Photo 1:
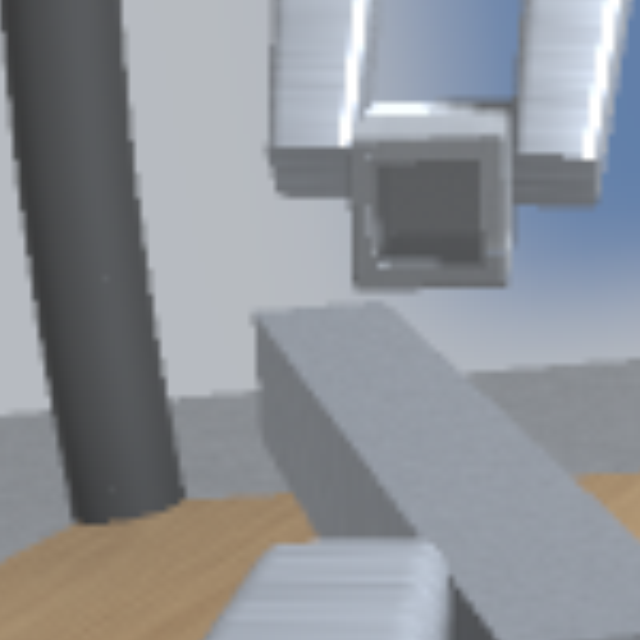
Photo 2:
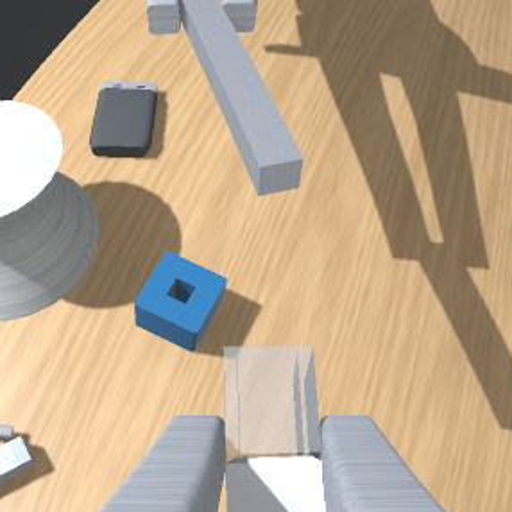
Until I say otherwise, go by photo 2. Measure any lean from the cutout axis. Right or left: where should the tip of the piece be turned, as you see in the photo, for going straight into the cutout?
left
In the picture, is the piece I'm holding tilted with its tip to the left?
No
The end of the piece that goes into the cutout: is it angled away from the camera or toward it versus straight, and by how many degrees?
Away from the camera, 2°
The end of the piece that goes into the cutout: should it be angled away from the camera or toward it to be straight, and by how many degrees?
Toward the camera, 2°
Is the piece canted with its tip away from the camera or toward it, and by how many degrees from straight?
Tip away from the camera, 2°
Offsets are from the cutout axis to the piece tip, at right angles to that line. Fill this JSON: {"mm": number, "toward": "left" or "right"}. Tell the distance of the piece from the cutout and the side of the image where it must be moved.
{"mm": 4.9, "toward": "left"}
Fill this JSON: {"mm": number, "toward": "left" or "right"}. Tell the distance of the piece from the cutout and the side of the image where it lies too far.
{"mm": 4.9, "toward": "right"}
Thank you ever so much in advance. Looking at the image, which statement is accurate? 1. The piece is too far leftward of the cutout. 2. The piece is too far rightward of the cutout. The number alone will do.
2
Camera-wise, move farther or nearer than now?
Nearer
